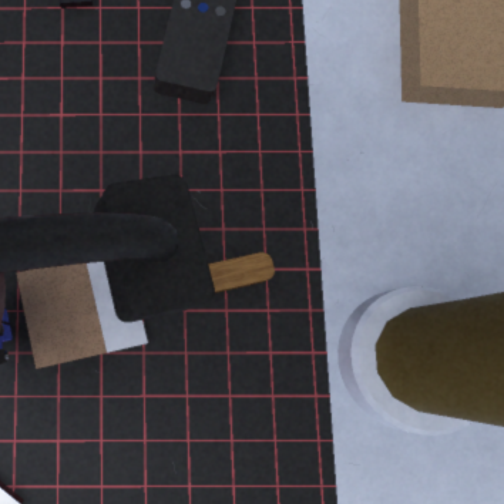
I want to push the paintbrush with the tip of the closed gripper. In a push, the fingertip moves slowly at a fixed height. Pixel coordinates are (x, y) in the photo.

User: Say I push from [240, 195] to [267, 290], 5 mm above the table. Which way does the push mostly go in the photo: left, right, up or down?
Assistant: down

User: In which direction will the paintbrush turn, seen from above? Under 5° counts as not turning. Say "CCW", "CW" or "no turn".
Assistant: CW
